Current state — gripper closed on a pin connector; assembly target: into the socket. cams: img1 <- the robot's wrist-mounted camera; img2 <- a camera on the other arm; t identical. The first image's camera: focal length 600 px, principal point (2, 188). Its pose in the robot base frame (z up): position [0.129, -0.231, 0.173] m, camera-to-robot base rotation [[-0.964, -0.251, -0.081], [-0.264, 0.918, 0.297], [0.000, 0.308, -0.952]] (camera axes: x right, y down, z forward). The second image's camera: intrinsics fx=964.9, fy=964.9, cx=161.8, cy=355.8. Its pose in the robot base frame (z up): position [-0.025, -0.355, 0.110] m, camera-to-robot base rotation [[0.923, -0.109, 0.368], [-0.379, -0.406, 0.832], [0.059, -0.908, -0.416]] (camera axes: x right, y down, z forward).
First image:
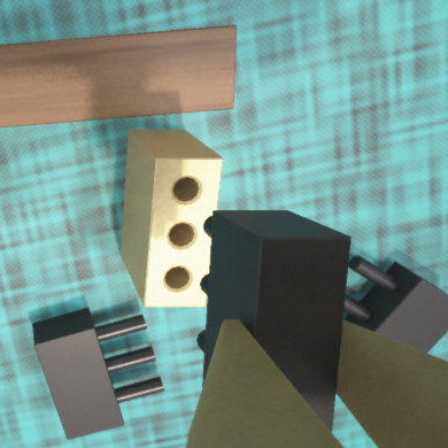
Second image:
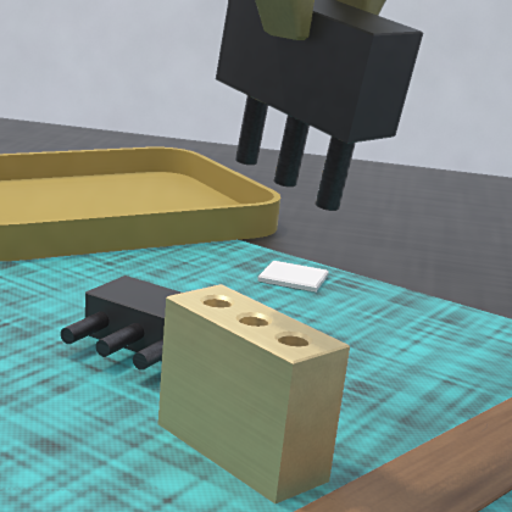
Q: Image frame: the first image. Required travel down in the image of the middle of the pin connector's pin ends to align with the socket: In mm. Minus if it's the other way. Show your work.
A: Leading end at (211, 283), socket at (182, 235)
Gap along the axis ≈ 29.9 mm
Pushed straight in, it lands at (171, 229)
Its miss has a component of 6.8 px up in the image
Scale that way ≈ 3.72 px/mm
Offset = 6.8 / 3.72 = 1.8 mm
So: 1.8
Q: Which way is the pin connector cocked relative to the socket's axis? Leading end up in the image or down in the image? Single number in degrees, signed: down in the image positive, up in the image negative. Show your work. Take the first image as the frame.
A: Leading end at (211, 283)
30 mm back along its center line: (281, 347)
If it were straight, that would be at (275, 372)
The difference has a component of 24.6 px up in the image
At about 5.67 px/mm, that's 24.6 / 5.67 = 4.3 mm
Its back end leans asin(4.3 / 30) = 8° that way, so its leading end points down in the image
So: 8
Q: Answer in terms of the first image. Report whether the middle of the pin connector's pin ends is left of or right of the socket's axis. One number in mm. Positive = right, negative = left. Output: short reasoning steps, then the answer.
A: Leading end at (211, 283), socket at (182, 235)
Gap along the axis ≈ 29.9 mm
Pushed straight in, it lands at (171, 229)
Its miss has a component of 11.2 px left
Scale that way ≈ 3.99 px/mm
Offset = 11.2 / 3.99 = 2.8 mm
So: -2.8
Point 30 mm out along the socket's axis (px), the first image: (224, 292)
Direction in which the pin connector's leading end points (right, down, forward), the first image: [-0.01, -0.17, 0.99]
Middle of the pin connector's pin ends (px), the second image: (285, 182)
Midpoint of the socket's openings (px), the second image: (254, 319)
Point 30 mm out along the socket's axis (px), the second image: (268, 181)
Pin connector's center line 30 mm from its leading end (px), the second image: (317, 30)
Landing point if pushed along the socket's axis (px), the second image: (269, 319)
